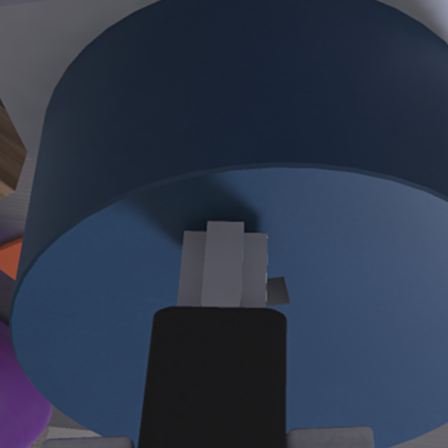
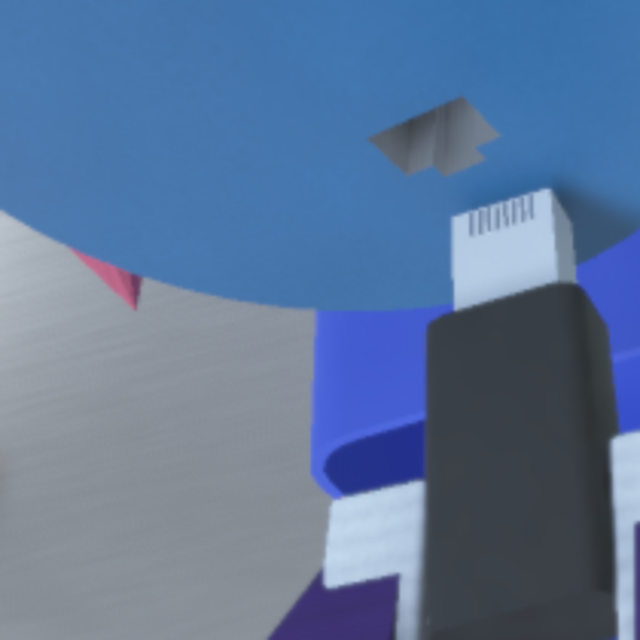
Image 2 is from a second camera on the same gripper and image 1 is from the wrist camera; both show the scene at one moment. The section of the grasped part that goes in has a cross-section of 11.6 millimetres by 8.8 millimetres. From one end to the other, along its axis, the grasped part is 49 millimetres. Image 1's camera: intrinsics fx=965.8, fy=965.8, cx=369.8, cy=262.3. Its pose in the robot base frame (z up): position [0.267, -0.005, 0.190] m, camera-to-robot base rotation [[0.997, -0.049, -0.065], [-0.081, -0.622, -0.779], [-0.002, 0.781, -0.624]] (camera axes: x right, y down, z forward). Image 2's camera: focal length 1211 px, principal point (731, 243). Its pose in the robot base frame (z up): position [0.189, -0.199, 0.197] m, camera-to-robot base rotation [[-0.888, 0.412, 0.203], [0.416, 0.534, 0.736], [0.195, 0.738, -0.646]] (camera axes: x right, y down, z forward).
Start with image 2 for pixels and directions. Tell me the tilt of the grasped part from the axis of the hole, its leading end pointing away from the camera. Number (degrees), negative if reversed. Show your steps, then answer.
If it were straight, the grasped part would be seen about 49° from end-on
It's seen about 49° from end-on
Its rear end leans 49 - 49 = 0°
Final answer: 0
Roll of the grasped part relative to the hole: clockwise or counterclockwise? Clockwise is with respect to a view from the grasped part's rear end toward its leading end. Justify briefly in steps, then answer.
Across its leading end, its midline runs from (464, 233) to (560, 204)
Matched to the hole, that would run from (469, 237) to (556, 199)
So it's rolled about 10° clockwise
Final answer: Clockwise
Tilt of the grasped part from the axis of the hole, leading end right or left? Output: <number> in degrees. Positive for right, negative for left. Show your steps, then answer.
Leading end at (512, 218)
30 mm back along its center line: (525, 449)
If it were straight, that would be at (512, 451)
The difference has a component of 13.4 px right
At about 10.36 px/mm, that's 13.4 / 10.36 = 1.3 mm
Its rear end leans asin(1.3 / 30) = 2° that way, so its leading end points left
Final answer: -2
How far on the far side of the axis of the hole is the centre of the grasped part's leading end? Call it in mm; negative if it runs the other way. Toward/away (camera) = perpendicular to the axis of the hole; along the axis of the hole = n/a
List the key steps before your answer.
Image 2: leading end at (512, 218), hole at (434, 137)
Image 1: leading end at (226, 246), hole at (249, 294)
Let g be the gap along the axis, d the offset away from image 2's camera, and s the offset to the right in image 2
s ≈ 8.6 mm
In image 2 it looks 8.5 mm out along the axis: 0.72 g + 0.7 d - 0.03 s = 8.5
In image 1 it looks -7.0 mm out along the axis: 0.79 g - 0.55 d - 0.26 s = -7.0
Solving: g = 1.6 mm, d = 10.9 mm
Final answer: 10.9
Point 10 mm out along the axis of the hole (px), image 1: (249, 348)
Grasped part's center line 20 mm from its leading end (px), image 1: (219, 362)
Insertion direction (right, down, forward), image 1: [-0.09, -0.77, 0.63]
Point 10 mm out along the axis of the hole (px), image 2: (430, 208)
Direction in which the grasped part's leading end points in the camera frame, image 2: [-0.16, -0.77, 0.62]
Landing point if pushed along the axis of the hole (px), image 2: (512, 208)
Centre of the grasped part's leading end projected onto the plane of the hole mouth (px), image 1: (226, 237)
